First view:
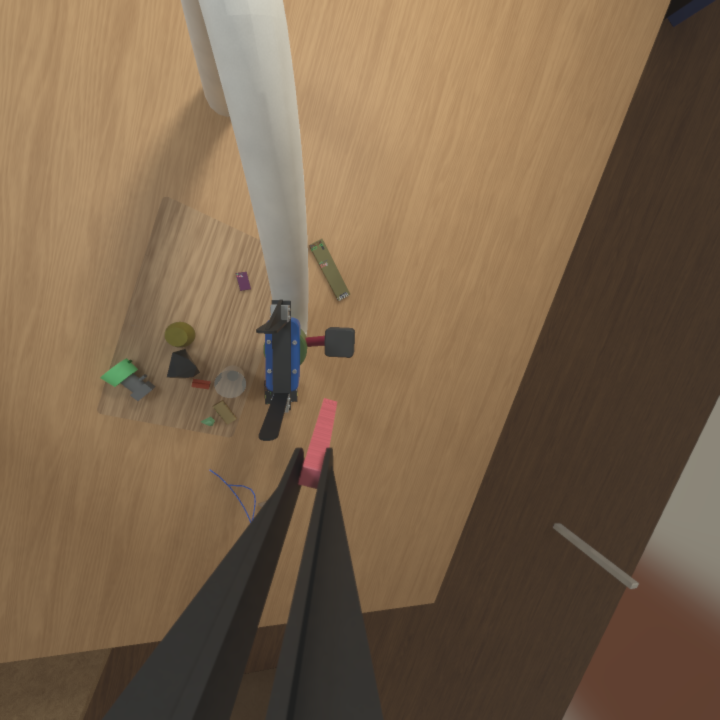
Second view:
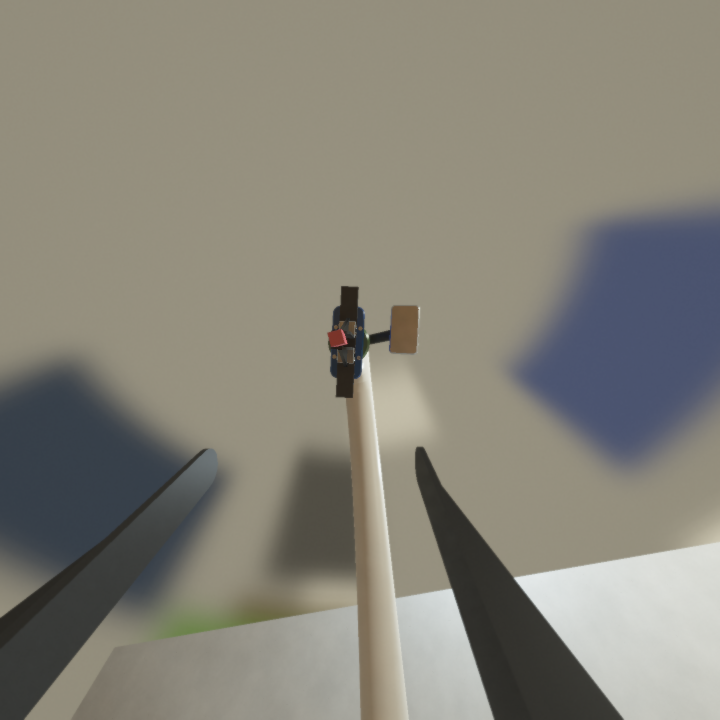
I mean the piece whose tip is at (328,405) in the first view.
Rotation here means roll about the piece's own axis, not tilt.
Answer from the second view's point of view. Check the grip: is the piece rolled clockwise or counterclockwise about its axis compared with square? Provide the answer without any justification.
counterclockwise
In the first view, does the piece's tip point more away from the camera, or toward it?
away
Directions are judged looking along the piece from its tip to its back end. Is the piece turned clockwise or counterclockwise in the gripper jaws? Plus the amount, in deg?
counterclockwise, 17.9°
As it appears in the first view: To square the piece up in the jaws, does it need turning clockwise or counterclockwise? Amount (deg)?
counterclockwise, 17.9°
